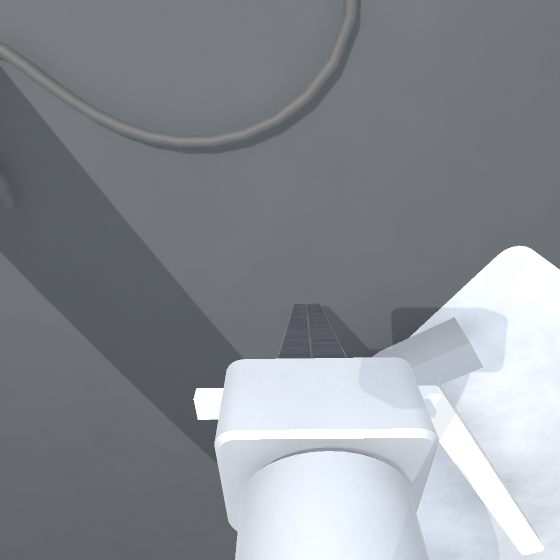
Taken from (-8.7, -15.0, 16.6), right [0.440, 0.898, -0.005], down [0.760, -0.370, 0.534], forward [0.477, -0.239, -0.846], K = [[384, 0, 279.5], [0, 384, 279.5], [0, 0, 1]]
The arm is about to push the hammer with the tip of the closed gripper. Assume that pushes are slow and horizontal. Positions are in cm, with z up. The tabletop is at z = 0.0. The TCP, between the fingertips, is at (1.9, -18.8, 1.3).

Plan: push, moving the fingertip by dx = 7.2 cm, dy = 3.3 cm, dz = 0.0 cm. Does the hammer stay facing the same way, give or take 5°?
Yes

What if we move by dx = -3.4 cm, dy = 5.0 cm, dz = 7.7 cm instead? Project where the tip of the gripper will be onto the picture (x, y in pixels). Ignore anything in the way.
(449, 321)

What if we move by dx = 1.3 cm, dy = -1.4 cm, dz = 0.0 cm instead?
(291, 334)
